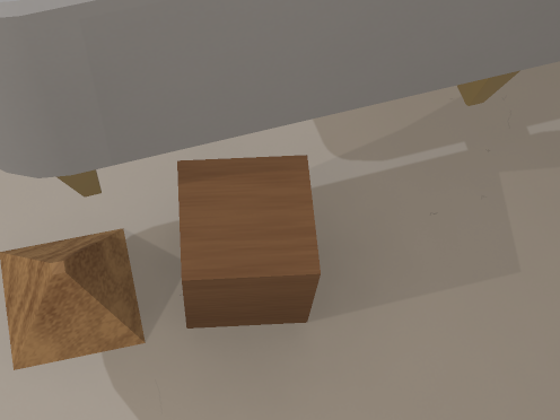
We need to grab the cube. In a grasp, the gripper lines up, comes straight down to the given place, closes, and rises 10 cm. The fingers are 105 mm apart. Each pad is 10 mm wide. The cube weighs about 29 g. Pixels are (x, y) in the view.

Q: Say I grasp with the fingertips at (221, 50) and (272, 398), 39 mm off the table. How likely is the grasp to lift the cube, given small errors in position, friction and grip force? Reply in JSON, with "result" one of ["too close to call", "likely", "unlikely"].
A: {"result": "unlikely"}
